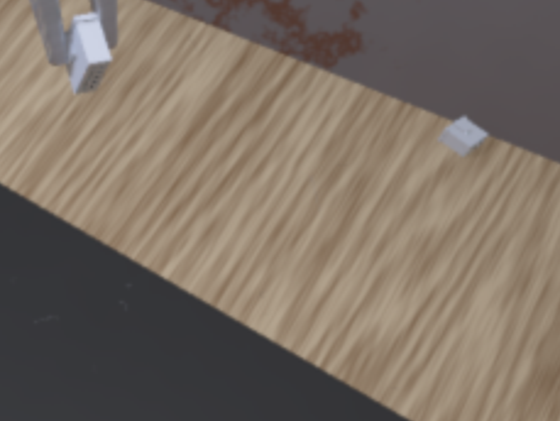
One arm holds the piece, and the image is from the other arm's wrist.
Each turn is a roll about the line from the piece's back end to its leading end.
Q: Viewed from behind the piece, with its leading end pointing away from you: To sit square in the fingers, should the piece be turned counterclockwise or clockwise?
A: clockwise

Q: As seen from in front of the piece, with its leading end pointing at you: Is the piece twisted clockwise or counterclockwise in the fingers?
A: clockwise

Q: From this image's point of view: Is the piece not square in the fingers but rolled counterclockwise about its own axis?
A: no

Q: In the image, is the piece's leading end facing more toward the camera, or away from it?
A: toward

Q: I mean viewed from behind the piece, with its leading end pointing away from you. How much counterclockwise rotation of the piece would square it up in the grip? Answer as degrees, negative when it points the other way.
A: -14
